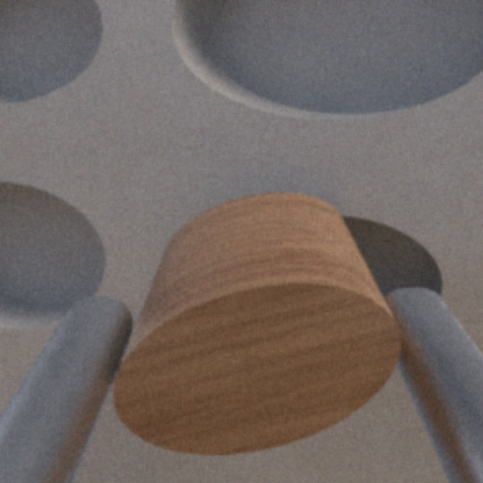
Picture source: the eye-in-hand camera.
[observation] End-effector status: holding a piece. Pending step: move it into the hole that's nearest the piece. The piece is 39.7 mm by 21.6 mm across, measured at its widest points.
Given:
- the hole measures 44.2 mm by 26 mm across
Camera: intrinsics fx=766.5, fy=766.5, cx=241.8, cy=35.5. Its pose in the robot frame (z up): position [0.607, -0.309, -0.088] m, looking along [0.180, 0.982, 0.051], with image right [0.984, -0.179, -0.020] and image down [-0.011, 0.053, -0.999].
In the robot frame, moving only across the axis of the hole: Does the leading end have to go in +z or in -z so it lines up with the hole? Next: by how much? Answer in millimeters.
-z, 7.2 mm
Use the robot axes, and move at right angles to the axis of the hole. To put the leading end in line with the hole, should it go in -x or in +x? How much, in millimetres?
+x, 14.2 mm
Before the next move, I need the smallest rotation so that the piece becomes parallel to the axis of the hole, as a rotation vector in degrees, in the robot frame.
[-3, 1, -18]
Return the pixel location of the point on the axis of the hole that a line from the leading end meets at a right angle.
[329, 286]
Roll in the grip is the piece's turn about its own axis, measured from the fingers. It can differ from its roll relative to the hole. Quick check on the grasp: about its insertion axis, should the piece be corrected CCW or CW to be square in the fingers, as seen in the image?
CW
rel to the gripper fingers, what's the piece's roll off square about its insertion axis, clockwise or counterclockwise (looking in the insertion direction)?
counterclockwise
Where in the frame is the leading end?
[253, 246]
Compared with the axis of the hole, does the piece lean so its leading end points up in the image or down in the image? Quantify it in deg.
Up, 3°
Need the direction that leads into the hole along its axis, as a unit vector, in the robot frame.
[0.48, 0.88, 0.00]
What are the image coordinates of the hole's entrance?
[336, 276]
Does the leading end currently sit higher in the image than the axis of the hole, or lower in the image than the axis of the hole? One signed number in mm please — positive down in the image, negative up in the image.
-6.9
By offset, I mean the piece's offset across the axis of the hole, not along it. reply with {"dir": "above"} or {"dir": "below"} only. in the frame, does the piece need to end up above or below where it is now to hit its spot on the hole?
{"dir": "below"}
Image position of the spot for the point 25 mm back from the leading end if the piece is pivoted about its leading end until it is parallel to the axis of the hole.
[211, 276]
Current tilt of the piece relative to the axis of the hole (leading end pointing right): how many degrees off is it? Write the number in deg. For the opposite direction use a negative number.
-18
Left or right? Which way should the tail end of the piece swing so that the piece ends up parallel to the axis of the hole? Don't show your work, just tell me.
Left
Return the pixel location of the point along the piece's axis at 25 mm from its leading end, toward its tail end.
[254, 284]
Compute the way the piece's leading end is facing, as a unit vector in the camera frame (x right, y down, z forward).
[0.01, 0.00, 1.00]
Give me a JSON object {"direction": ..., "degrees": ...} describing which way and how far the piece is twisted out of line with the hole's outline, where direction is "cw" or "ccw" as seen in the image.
{"direction": "ccw", "degrees": 13}
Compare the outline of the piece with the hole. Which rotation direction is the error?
Counterclockwise
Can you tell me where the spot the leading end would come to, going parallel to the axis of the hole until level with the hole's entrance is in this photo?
[263, 238]
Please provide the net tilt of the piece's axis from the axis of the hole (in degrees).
18°
